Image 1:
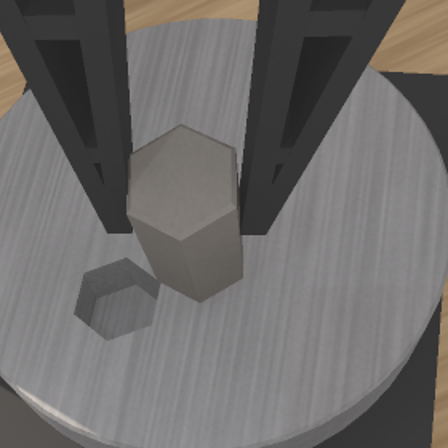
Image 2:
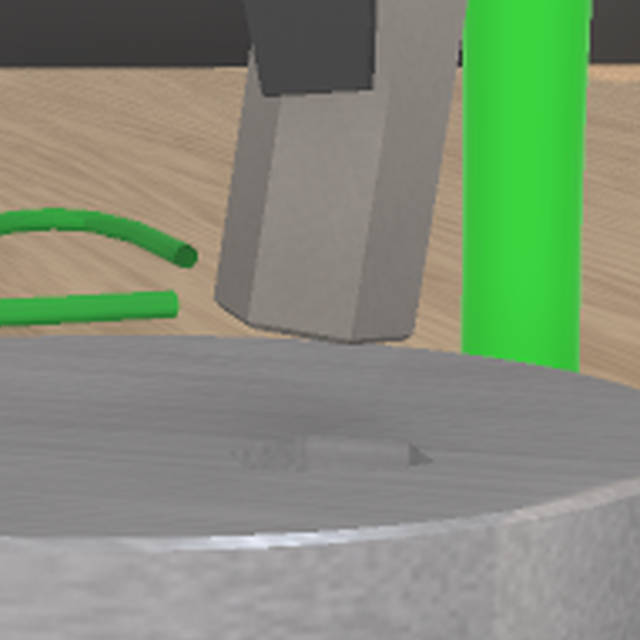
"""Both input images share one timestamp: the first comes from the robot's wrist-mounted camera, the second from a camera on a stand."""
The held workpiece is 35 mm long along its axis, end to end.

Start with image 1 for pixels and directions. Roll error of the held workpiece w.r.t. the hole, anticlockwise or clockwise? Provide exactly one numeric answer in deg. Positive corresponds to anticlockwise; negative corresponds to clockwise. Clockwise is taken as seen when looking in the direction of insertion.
10

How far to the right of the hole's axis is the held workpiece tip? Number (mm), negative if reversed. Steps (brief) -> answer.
Tip at (200, 257), hole at (117, 298)
Gap along the axis ≈ 8.6 mm
Pushed straight in, it lands at (203, 277)
Its miss has a component of 88.6 px to the right
Scale that way ≈ 5.01 px/mm
Offset = 88.6 / 5.01 = 17.7 mm
So: 17.7

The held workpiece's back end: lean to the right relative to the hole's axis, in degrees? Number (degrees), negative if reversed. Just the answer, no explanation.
-3

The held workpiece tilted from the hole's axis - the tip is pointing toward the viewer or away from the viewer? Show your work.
If it were straight, the held workpiece would be seen about 27° from end-on
It's seen about 19° from end-on
Its back end leans 27 - 19 = 8° toward the viewer, so its tip points away from the viewer
So: Away
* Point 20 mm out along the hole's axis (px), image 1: (98, 252)
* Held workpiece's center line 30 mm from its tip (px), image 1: (184, 193)
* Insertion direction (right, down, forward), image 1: [0.17, 0.38, 0.91]
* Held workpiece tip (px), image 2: (311, 324)
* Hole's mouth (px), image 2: (328, 454)
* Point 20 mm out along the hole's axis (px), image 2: (331, 220)
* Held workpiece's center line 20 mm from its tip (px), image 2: (346, 105)
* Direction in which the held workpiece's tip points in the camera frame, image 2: [-0.16, 0.97, 0.18]
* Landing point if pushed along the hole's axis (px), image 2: (311, 418)

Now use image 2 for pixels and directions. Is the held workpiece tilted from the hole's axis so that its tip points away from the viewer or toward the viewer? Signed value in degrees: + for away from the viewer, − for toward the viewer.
2

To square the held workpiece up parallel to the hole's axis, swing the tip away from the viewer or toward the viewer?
Toward
